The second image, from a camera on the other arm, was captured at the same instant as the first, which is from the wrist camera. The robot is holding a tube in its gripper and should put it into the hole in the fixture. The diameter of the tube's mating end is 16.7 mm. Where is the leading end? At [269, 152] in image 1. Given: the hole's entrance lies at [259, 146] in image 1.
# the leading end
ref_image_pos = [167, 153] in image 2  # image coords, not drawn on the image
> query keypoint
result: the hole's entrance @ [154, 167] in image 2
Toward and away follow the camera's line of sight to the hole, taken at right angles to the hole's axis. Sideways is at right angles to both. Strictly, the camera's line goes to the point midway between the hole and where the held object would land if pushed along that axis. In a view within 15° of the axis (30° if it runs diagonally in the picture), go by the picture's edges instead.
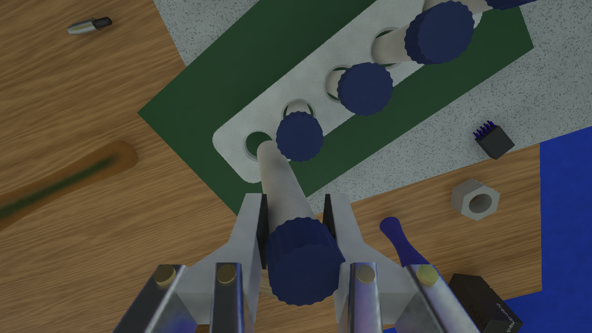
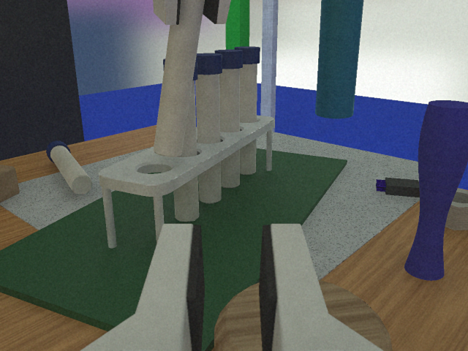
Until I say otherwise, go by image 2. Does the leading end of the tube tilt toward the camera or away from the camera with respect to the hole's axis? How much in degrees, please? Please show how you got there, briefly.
If it were straight, the tube would be seen about 73° from end-on
It's seen about 76° from end-on
Its back end leans 76 - 73 = 3° away from the camera, so its leading end points toward the camera
=> Toward, 3°
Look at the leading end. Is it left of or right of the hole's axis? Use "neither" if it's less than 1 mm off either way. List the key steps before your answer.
Leading end at [167, 153], hole at [154, 167]
Gap along the axis ≈ 7.7 mm
Pushed straight in, it lands at [168, 165]
Its miss has a component of 13.7 px right
Scale that way ≈ 1.7 px/mm
Offset = 13.7 / 1.7 = 8.1 mm
=> Right
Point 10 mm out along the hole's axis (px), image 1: [256, 150]
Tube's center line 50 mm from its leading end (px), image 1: [279, 184]
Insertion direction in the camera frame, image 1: [0.00, -0.36, 0.93]
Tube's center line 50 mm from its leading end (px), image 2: [179, 68]
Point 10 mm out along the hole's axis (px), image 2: [153, 151]
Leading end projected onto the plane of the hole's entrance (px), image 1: [270, 148]
